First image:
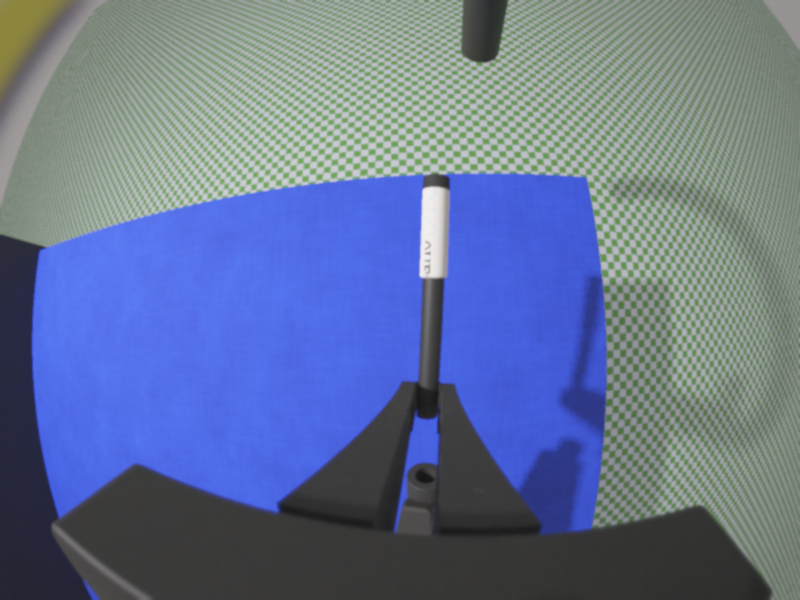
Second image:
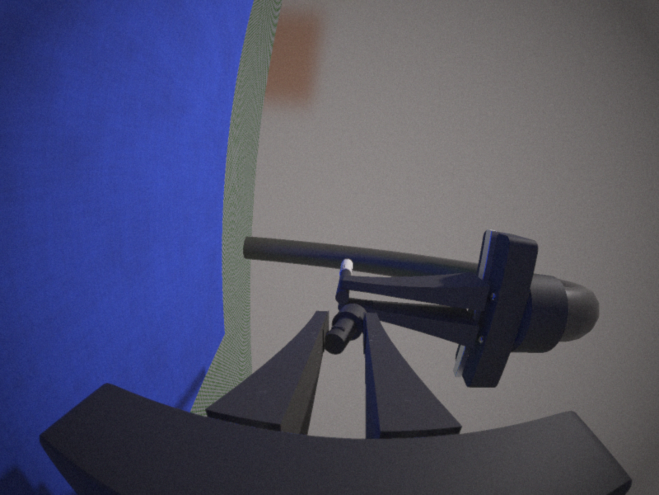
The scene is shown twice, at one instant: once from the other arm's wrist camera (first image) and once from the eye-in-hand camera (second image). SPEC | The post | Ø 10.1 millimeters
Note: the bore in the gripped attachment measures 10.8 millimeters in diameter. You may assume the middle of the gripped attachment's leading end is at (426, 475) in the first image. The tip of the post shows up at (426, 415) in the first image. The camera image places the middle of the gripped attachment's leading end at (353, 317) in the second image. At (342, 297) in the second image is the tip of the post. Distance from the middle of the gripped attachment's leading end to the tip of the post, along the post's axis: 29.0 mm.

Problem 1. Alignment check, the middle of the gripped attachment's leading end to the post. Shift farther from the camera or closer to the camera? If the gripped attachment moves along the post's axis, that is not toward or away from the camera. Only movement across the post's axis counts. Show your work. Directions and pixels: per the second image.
The second image: leading end at (353, 317), post at (342, 297)
The first image: leading end at (426, 475), post at (426, 415)
Let g be the gap along the axis, d the offset away from the second image's camera, and s the offset to the right in the second image
s ≈ 8.9 mm
In the second image it looks 11.4 mm out along the axis: 0.34 g + 0.94 d - 0.06 s = 11.4
In the first image it looks 30.2 mm out along the axis: 0.92 g + 0.02 d + 0.39 s = 30.2
Solving: g = 29.0 mm, d = 2.2 mm
Answer: closer
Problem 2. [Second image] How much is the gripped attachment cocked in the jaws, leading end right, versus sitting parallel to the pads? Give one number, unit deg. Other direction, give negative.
15
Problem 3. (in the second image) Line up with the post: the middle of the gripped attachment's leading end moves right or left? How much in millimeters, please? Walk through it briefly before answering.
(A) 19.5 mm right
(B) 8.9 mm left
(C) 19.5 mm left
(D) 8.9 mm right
Leading end at (353, 317), post at (342, 297)
Gap along the axis ≈ 29.0 mm
Pushed straight on, it lands at (354, 301)
Its miss has a component of 12.3 px right
Scale that way ≈ 1.38 px/mm
Offset = 12.3 / 1.38 = 8.9 mm
Answer: B
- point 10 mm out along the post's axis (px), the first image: (425, 433)
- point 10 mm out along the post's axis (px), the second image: (341, 302)
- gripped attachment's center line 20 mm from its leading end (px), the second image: (343, 330)
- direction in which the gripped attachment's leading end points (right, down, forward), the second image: [0.35, -0.16, 0.93]
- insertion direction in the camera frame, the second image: [0.08, -0.18, 0.98]
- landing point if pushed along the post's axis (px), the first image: (429, 423)
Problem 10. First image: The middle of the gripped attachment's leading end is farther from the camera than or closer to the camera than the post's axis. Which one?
closer
